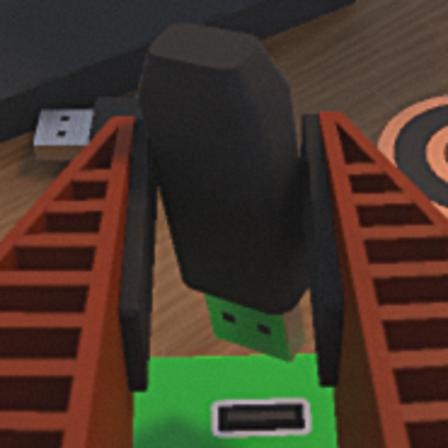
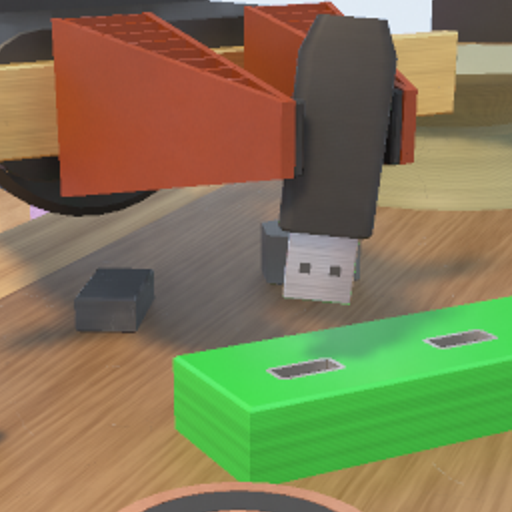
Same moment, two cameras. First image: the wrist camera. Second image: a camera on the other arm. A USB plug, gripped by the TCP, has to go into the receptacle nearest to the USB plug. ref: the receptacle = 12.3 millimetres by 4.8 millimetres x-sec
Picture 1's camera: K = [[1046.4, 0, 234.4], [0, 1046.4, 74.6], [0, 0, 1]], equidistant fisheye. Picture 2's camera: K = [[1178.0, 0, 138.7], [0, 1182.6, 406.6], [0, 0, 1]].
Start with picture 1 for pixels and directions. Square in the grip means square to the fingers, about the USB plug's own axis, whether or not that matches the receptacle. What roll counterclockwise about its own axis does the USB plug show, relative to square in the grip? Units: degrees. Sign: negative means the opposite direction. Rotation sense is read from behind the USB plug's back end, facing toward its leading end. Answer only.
-31

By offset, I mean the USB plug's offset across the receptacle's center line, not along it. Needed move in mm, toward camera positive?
2.7 mm

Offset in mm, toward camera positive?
-2.7 mm

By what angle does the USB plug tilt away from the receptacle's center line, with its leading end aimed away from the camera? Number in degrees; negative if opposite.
+1

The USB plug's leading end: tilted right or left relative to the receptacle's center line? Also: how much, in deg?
Right, 7°

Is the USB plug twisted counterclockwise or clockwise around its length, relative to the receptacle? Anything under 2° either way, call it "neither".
Clockwise

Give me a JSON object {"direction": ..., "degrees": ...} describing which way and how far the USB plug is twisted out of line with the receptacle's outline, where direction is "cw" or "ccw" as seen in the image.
{"direction": "cw", "degrees": 31}
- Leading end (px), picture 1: [259, 339]
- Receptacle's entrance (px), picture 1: [261, 417]
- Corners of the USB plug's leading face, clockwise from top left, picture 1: [229, 315], [306, 340], [291, 364], [213, 337]
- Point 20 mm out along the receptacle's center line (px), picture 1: [261, 325]
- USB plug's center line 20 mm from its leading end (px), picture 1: [239, 234]
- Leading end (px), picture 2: [315, 298]
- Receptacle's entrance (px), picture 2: [305, 368]
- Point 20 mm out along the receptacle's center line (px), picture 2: [307, 263]
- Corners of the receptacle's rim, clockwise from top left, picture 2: [270, 370], [327, 359], [341, 367], [283, 378]
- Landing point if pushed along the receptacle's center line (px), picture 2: [314, 373]
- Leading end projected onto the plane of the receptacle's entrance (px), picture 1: [259, 402]
